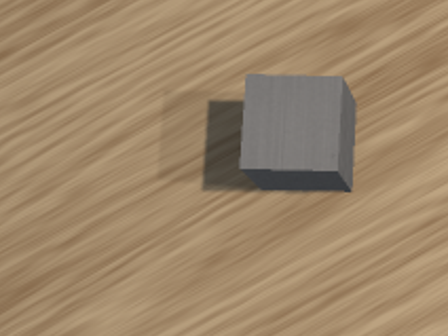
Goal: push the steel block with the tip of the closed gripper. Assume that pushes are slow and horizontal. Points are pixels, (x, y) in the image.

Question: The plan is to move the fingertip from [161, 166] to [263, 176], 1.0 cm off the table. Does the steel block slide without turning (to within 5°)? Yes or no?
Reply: No
